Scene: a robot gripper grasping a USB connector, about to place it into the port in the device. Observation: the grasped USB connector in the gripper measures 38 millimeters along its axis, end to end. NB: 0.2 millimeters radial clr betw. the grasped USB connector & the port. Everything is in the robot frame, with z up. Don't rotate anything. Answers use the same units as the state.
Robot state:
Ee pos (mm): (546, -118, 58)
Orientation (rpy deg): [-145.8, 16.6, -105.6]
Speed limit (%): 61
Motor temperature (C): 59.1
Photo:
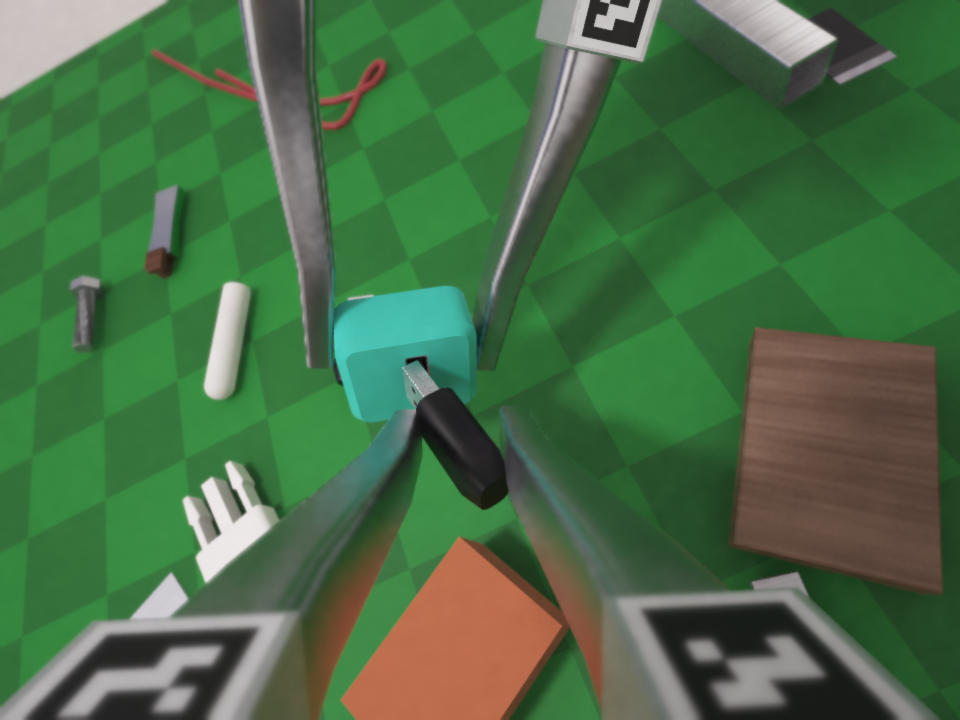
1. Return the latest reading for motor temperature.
59.1 C
